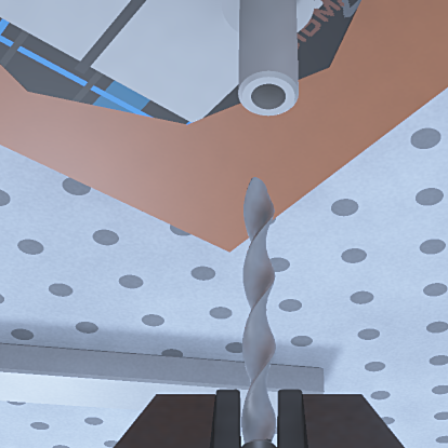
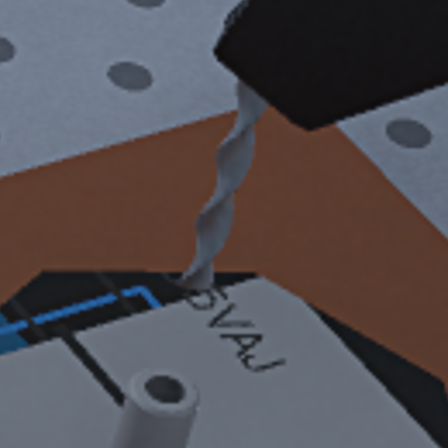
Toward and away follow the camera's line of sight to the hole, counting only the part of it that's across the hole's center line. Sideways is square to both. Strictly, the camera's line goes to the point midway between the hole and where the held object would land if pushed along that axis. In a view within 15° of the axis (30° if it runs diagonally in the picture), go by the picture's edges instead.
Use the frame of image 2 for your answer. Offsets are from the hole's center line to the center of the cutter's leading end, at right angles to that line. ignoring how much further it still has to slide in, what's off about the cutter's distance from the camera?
it's too far
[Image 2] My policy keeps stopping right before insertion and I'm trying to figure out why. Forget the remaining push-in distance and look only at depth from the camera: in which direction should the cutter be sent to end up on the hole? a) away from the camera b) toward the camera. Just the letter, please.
b
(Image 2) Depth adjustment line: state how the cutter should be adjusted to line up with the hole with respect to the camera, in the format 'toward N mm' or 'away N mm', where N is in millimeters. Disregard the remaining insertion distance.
toward 1.0 mm
